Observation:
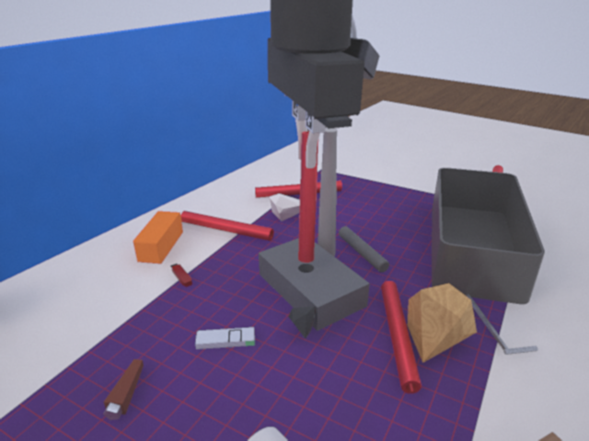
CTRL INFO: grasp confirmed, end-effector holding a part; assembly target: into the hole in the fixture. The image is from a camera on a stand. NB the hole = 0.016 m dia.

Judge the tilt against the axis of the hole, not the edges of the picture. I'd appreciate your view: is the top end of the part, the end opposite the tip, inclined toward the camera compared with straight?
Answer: No

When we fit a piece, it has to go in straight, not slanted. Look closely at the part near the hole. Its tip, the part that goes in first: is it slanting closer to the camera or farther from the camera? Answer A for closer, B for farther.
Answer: A
